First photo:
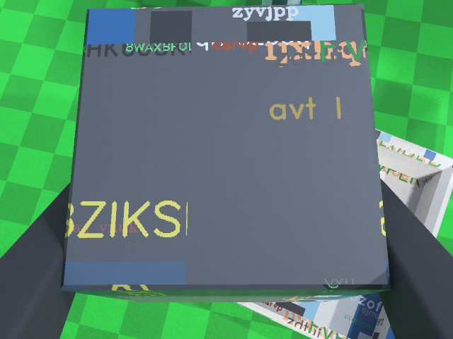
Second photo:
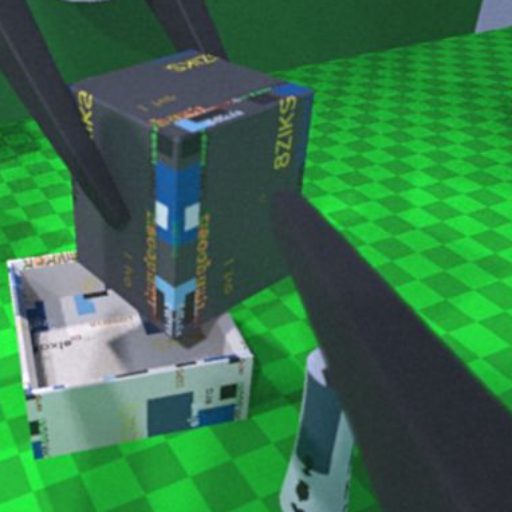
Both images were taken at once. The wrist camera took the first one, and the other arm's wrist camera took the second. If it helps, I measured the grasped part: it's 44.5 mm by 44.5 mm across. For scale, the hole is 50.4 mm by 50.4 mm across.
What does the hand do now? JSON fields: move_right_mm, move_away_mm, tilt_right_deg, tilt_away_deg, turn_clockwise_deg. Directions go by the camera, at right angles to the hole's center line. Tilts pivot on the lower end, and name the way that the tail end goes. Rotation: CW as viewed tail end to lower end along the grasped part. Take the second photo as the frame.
{"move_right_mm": -18.4, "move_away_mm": -14.1, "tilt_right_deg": 0, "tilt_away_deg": 0, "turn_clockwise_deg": 24}
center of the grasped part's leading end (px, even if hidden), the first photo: [231, 213]
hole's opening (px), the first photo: [321, 215]
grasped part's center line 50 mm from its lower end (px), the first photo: [225, 149]
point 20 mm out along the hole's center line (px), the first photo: [335, 197]
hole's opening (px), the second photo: [117, 302]
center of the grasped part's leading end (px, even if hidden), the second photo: [181, 270]
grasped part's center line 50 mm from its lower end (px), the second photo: [185, 112]
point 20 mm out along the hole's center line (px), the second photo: [114, 243]
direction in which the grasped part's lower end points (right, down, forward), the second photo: [0.03, 0.86, 0.51]
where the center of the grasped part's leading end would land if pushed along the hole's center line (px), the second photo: [181, 272]
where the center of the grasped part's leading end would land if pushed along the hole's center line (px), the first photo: [231, 213]
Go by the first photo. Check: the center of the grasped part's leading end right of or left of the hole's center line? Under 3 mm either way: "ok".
left
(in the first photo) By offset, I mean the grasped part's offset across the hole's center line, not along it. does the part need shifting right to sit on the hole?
yes
